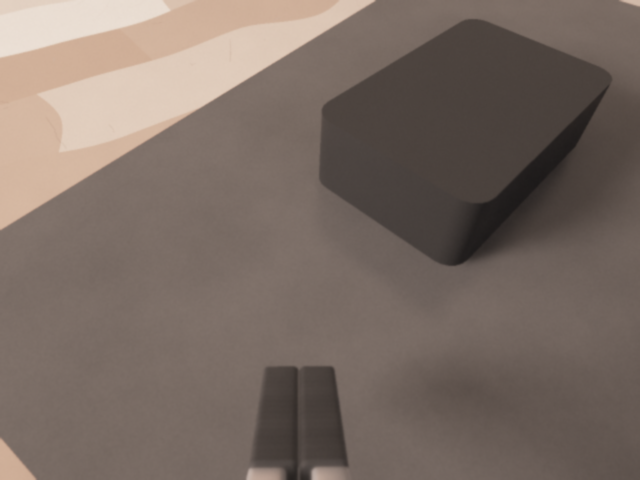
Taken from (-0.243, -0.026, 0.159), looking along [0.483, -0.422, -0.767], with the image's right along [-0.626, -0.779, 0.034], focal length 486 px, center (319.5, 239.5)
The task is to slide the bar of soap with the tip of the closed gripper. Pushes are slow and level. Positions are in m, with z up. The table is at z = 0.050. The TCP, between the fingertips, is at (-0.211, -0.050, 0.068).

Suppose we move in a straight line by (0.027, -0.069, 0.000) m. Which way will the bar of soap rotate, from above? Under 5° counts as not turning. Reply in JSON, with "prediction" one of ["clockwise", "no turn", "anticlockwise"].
{"prediction": "no turn"}
